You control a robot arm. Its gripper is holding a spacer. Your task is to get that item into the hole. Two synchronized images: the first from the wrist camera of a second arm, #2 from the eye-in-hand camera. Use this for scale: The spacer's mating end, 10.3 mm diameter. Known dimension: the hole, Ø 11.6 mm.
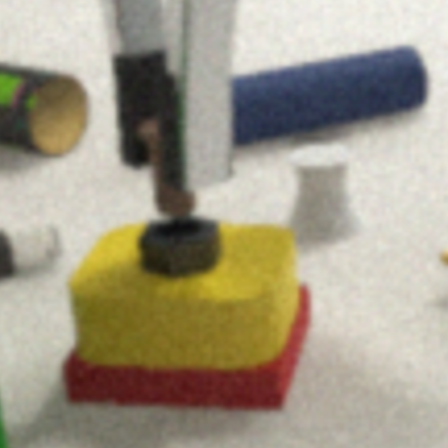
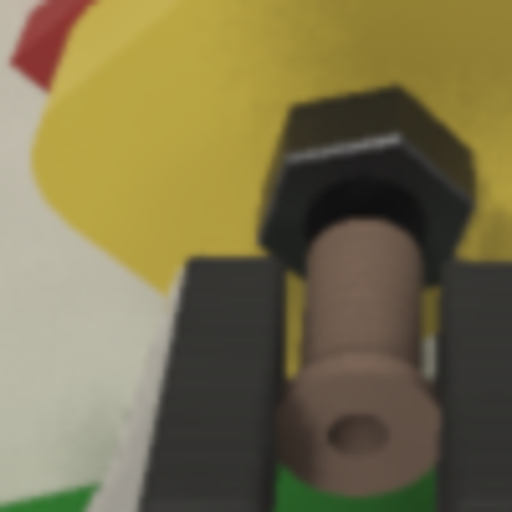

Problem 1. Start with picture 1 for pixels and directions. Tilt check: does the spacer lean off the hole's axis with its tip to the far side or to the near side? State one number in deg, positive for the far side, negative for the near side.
0
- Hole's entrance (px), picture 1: [178, 228]
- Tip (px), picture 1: [176, 208]
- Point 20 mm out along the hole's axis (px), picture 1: [170, 151]
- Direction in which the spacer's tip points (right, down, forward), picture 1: [0.04, 0.93, 0.35]
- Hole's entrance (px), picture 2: [365, 226]
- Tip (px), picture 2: [364, 264]
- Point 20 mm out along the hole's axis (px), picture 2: [361, 376]
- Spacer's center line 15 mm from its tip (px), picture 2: [360, 380]
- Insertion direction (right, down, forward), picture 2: [-0.09, -0.55, 0.83]
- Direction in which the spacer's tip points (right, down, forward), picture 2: [-0.09, -0.55, 0.83]
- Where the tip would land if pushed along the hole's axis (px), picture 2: [365, 226]
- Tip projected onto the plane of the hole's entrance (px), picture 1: [178, 228]
